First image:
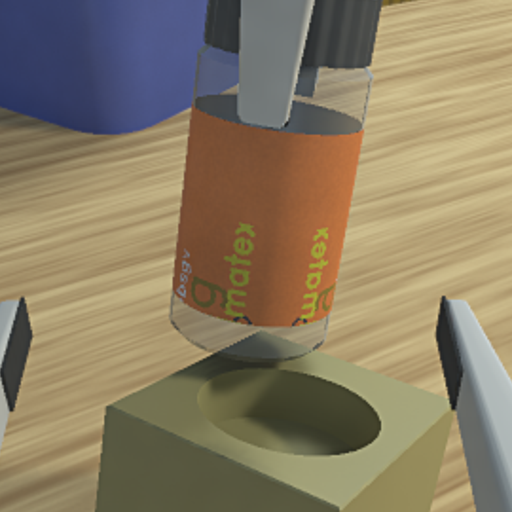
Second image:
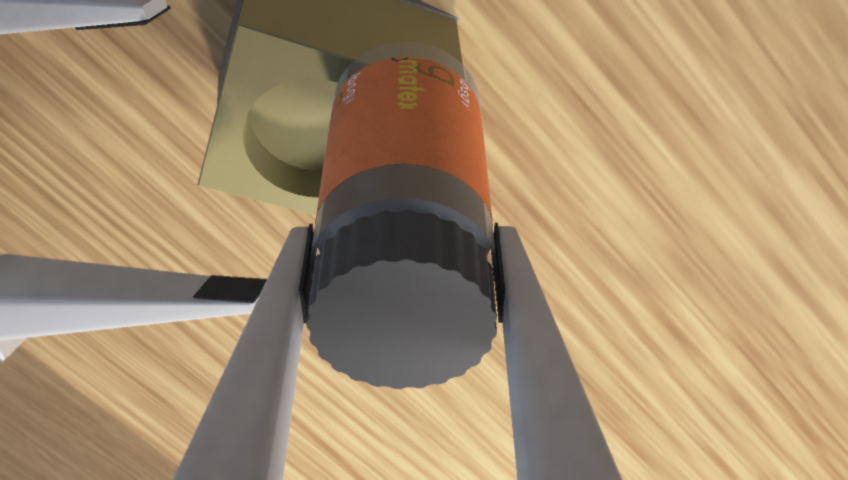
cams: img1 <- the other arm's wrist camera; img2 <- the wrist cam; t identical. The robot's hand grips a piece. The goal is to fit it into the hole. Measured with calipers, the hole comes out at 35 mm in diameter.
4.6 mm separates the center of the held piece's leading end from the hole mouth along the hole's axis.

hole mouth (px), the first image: (289, 408)
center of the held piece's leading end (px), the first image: (247, 331)
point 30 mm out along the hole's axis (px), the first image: (316, 258)
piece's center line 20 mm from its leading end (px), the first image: (259, 241)
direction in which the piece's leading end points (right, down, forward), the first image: [-0.14, 0.91, 0.39]
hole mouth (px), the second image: (315, 141)
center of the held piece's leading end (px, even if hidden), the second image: (406, 103)
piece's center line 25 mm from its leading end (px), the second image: (405, 168)
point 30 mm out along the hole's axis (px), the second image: (307, 221)
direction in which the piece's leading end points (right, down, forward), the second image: [0.00, -0.66, 0.75]
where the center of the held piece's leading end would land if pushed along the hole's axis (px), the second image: (406, 92)
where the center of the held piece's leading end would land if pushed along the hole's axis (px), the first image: (243, 351)

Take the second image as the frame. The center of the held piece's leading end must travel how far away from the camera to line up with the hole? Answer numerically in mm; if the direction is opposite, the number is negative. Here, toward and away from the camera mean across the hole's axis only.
15.0

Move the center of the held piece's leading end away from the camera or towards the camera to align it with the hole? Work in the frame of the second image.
away

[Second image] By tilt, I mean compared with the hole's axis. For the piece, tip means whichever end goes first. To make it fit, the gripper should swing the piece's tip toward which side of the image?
Left

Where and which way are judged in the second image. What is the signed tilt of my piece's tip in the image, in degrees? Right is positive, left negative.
2°

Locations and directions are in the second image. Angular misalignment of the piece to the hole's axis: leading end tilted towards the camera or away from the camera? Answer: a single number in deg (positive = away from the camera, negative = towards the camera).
0

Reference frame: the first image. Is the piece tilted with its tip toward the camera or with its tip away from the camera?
It's tilted 2° with its tip away from the camera.

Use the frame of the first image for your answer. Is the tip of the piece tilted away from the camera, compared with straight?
Yes
